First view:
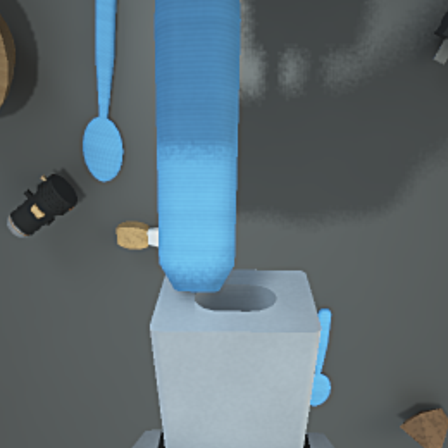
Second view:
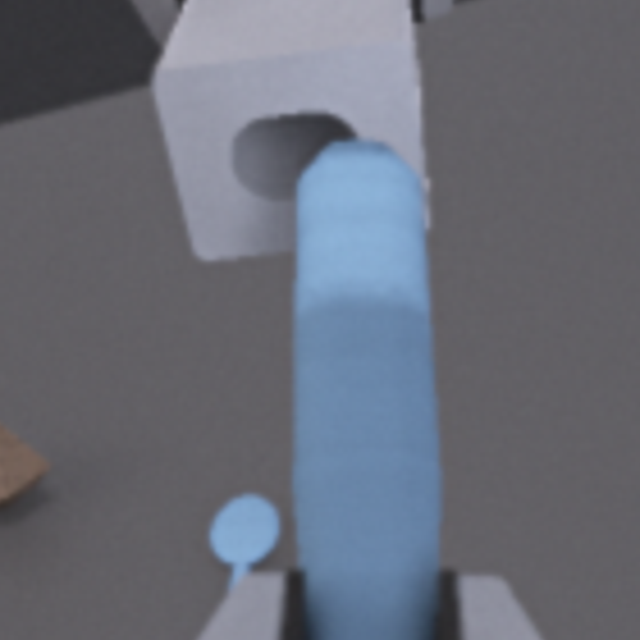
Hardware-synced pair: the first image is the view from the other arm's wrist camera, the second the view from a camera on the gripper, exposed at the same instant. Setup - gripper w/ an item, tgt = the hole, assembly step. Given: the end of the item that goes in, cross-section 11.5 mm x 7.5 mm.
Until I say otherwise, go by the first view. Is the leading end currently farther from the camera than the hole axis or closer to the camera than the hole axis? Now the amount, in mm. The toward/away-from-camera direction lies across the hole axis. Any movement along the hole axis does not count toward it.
0.7 mm farther
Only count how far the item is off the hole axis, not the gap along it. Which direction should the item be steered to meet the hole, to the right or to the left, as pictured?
It should be steered to the right.
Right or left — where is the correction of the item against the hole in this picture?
Right
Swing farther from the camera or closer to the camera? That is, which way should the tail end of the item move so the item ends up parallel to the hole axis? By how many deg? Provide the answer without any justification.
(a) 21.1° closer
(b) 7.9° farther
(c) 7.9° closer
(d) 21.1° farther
a
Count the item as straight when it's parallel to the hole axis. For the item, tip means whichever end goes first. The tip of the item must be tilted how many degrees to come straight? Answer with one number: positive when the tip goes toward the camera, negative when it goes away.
-21.1°
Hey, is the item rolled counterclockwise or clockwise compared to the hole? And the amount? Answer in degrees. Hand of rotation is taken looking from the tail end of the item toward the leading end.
7.7° clockwise
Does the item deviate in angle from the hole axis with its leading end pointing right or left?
Left
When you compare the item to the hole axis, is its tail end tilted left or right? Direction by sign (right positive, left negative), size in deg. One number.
1.9
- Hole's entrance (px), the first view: (235, 297)
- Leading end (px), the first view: (196, 290)
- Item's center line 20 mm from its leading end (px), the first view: (197, 148)
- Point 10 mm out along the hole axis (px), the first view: (236, 234)
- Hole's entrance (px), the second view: (296, 157)
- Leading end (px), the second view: (358, 157)
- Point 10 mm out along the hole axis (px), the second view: (289, 205)
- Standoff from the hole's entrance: 1.0 mm
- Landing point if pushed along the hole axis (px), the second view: (358, 153)
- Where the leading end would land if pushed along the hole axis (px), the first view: (197, 295)
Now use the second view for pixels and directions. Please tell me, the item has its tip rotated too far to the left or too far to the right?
Too far to the left.
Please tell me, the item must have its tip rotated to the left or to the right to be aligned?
To the right.
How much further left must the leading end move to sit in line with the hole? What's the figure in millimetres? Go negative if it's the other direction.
5.9
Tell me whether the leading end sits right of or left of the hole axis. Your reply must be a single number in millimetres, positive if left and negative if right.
-5.9
